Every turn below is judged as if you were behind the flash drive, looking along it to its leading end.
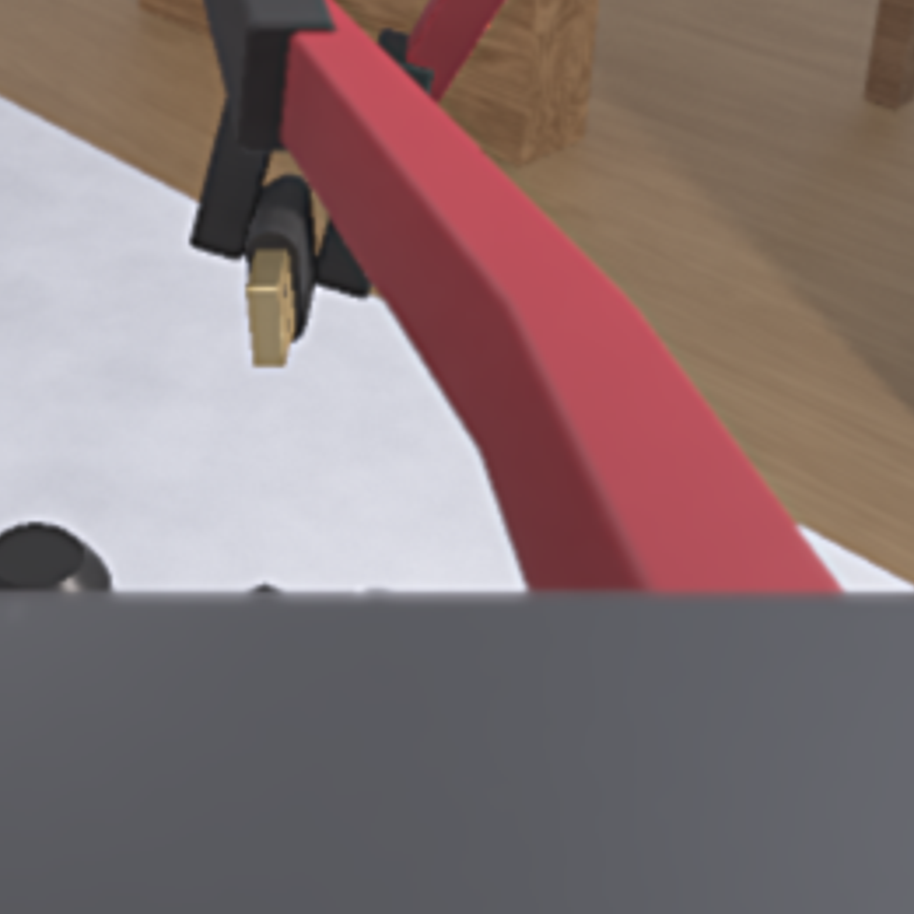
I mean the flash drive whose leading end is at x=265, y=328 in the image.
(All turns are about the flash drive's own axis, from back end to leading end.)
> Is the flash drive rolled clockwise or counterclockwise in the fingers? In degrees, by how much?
clockwise, 19°
